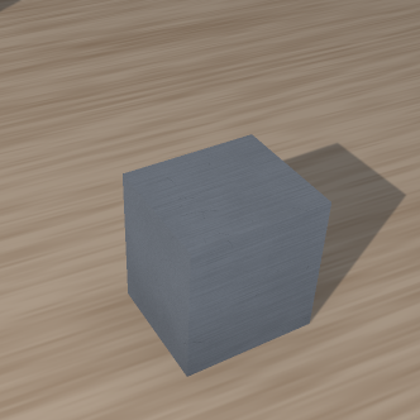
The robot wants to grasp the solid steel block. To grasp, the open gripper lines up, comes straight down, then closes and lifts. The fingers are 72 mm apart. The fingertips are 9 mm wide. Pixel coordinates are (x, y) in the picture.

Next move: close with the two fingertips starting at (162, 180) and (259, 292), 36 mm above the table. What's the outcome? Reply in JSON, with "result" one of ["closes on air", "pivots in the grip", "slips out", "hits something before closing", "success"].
{"result": "success"}
